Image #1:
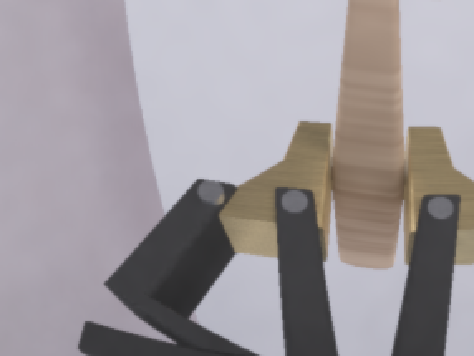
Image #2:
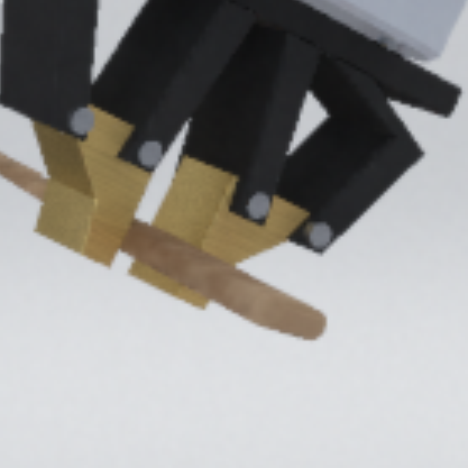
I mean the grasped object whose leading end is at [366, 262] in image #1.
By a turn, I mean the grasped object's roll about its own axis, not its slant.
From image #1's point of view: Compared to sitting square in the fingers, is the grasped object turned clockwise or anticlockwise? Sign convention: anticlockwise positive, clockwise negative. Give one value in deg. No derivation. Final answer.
-6

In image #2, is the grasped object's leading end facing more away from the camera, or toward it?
toward

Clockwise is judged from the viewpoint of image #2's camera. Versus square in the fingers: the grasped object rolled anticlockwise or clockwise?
anticlockwise

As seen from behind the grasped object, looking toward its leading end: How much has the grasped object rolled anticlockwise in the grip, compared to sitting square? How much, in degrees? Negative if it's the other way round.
-6

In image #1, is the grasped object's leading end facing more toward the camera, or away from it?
away
